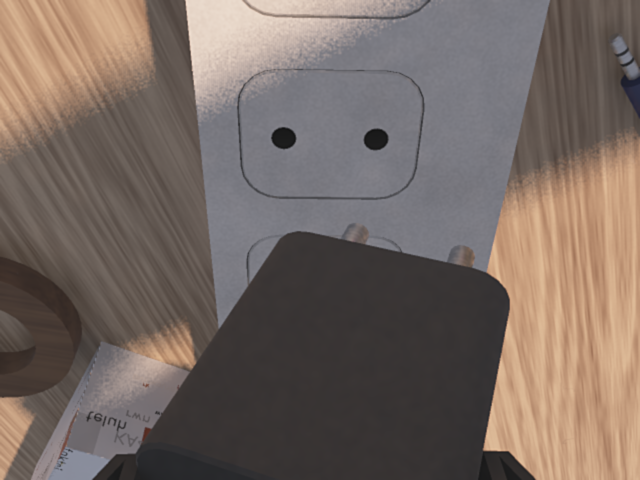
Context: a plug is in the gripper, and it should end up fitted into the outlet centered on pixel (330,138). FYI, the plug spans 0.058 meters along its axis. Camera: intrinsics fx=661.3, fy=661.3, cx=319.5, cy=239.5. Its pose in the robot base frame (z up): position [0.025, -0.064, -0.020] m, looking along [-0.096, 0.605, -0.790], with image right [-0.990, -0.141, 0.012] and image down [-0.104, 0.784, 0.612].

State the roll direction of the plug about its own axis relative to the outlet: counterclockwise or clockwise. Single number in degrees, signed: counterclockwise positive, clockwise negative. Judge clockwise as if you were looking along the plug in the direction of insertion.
1

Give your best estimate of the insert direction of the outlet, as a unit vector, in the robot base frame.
[0.00, 0.00, -1.00]

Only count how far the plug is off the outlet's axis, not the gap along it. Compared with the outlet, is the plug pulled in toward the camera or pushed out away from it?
Pushed out

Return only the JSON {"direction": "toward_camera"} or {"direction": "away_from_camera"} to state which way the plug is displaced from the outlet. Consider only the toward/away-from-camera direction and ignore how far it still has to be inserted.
{"direction": "away_from_camera"}

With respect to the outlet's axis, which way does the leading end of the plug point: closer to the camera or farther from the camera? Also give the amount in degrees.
farther, 4°

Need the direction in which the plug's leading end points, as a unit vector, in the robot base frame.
[-0.35, -0.04, -0.94]

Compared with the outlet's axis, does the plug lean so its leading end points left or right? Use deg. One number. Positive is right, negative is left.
20

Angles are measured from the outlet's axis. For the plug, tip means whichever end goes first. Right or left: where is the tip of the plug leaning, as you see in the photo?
right
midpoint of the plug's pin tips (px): (409,242)
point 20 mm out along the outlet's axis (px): (332,193)
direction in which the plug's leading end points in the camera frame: [0.34, -0.57, 0.75]

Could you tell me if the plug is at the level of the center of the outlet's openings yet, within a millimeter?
no
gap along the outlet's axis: 28 mm
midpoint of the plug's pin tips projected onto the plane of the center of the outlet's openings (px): (393,161)
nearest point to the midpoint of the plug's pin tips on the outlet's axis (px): (333,217)
